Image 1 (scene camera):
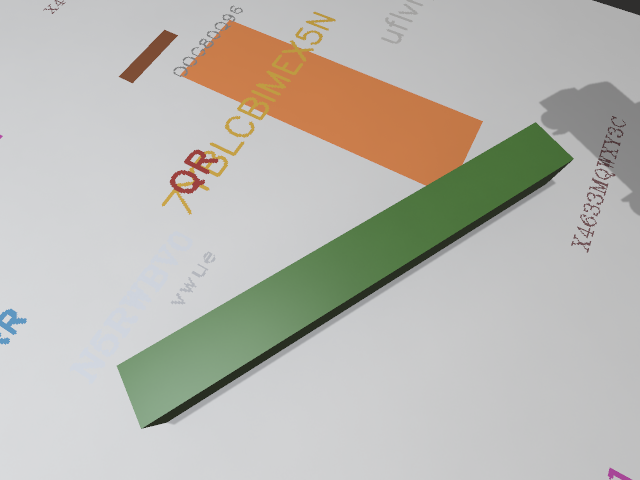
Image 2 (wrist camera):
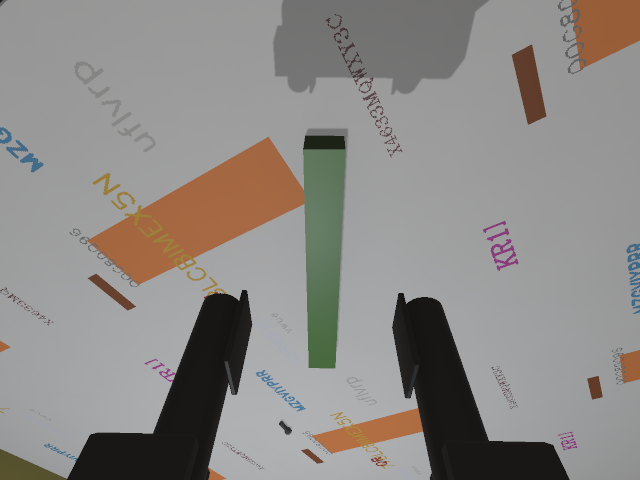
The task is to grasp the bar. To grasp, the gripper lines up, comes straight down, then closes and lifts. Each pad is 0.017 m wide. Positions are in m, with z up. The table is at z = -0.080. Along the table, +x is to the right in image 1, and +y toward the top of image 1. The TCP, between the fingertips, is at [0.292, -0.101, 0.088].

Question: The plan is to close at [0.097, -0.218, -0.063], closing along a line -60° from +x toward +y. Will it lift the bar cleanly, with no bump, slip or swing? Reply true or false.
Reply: true
